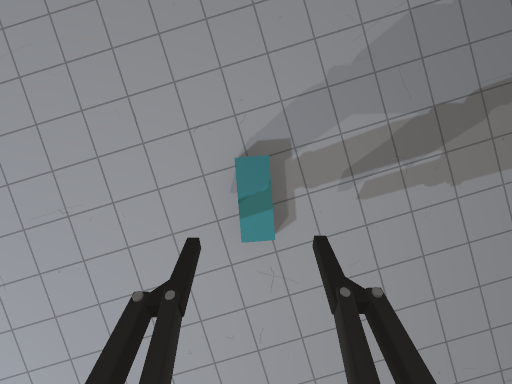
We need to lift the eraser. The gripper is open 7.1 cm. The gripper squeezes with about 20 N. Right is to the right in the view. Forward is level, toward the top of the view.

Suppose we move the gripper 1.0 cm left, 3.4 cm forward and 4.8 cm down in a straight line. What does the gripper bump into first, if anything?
The table
